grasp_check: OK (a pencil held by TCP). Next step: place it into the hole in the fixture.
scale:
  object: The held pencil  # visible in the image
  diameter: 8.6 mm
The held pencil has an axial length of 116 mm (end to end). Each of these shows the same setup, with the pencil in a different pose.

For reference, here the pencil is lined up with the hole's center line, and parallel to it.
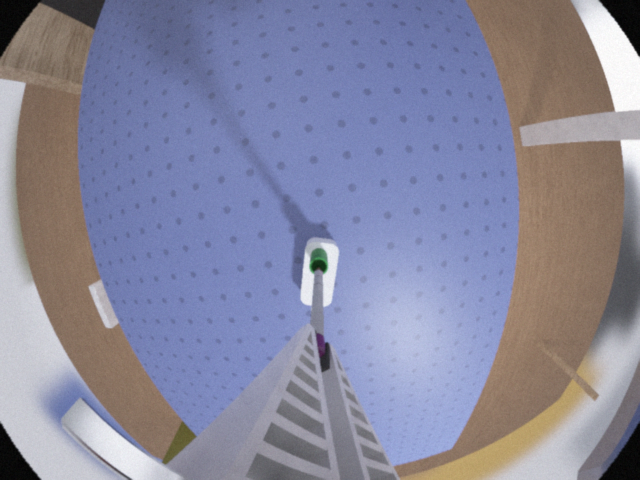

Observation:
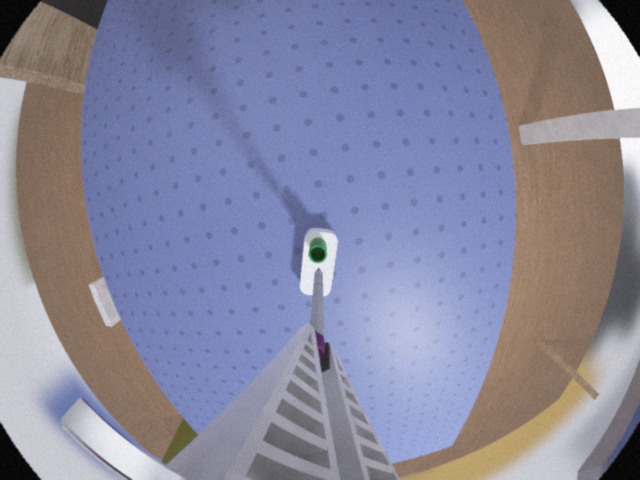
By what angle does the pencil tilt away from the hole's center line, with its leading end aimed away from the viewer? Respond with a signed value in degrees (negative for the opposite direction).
0.0
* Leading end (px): (318, 267)

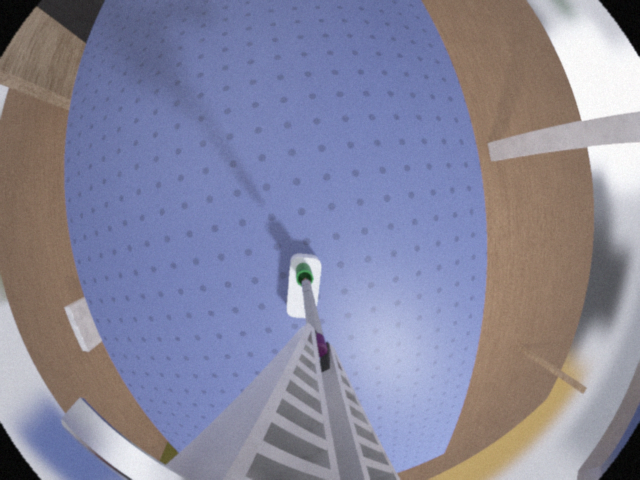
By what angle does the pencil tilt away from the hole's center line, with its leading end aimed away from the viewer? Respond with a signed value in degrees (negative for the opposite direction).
0.0
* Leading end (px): (305, 278)

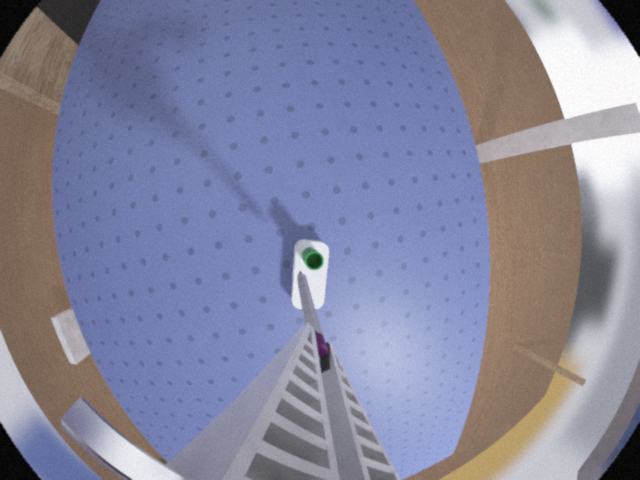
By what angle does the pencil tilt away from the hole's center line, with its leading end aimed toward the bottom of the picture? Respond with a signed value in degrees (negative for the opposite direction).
-6.7
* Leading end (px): (299, 270)
